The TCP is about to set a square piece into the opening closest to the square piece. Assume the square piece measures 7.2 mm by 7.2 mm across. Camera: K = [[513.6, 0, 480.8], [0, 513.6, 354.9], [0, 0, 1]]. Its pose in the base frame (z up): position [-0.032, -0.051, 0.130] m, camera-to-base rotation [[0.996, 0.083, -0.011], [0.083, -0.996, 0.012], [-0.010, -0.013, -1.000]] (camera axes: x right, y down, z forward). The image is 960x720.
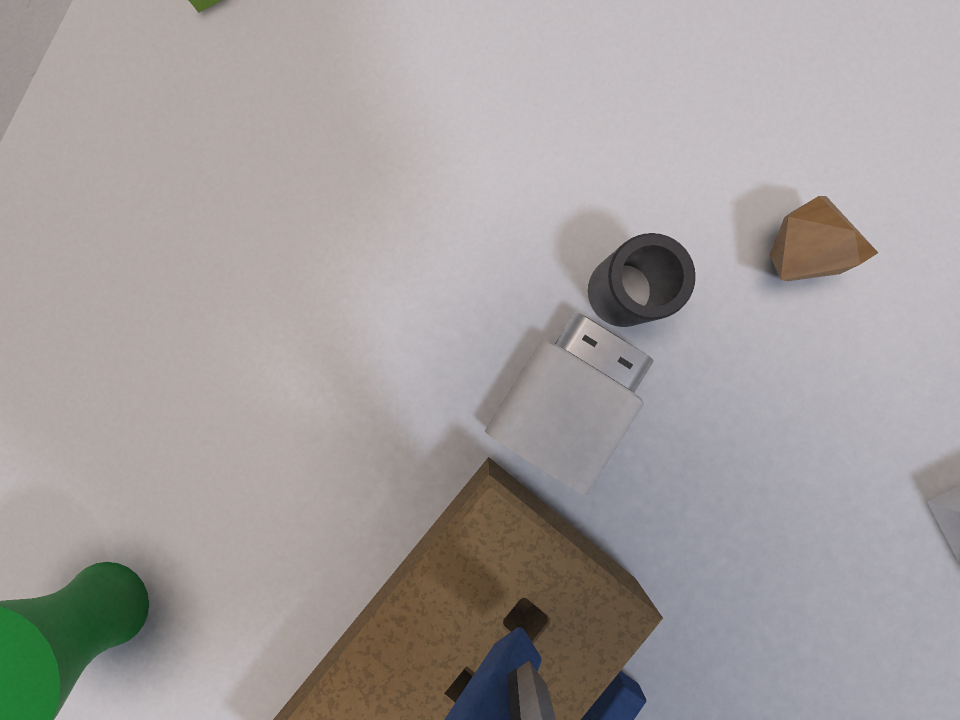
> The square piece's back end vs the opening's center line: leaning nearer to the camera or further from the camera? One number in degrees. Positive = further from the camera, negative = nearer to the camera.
-12
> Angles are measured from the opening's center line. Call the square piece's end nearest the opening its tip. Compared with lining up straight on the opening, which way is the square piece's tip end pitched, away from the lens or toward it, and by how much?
Away from the lens, 12°
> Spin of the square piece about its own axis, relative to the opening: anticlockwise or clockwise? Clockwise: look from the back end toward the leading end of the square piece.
clockwise
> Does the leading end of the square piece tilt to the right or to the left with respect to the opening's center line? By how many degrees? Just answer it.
13° right
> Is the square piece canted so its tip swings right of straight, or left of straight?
Right
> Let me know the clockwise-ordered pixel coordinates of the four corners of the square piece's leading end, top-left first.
(491, 645), (521, 624), (544, 661), (512, 682)
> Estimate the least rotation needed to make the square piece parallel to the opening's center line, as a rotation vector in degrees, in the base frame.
[9, 15, 0]
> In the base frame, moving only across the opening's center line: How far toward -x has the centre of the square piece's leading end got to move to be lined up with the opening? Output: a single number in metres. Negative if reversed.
-0.0025
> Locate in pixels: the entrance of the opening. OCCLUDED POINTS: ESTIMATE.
(525, 621)
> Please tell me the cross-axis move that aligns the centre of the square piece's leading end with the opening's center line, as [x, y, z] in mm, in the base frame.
[2.5, -0.1, 0.0]
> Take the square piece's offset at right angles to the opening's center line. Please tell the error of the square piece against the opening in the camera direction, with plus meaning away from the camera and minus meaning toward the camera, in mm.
-0.7 mm
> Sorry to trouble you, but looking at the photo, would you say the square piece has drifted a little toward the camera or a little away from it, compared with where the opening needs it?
toward
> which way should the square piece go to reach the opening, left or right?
right
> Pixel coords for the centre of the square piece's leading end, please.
(517, 653)
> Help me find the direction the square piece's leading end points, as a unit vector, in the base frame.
[0.26, -0.15, -0.95]
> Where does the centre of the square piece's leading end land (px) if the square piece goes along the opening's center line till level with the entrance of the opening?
(513, 620)
